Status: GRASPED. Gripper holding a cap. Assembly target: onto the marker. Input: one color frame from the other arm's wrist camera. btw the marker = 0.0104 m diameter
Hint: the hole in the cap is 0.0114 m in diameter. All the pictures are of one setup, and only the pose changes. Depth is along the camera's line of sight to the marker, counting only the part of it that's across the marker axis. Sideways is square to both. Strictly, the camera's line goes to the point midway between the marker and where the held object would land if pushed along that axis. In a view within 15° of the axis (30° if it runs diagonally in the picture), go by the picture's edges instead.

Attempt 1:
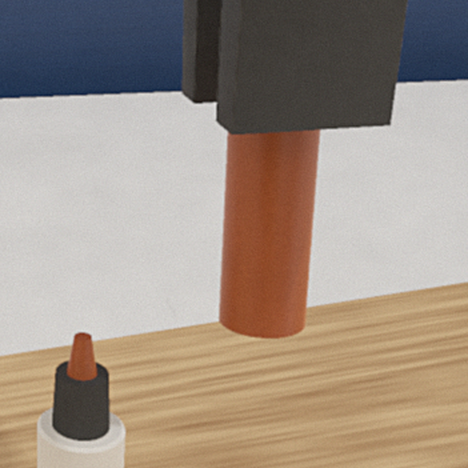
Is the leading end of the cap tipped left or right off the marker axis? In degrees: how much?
right, 1.6°

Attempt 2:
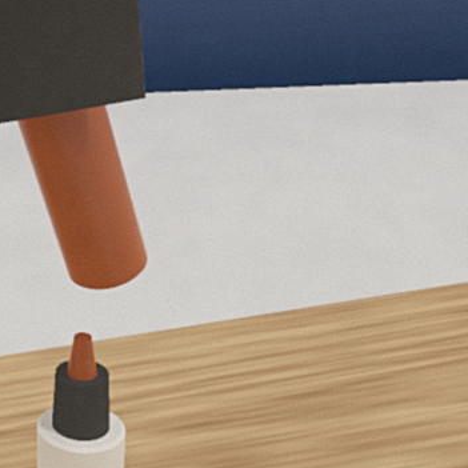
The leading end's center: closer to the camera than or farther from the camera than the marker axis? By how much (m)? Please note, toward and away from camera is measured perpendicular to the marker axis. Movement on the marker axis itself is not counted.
farther, 0.002 m
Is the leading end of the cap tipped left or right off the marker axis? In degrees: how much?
right, 14.4°
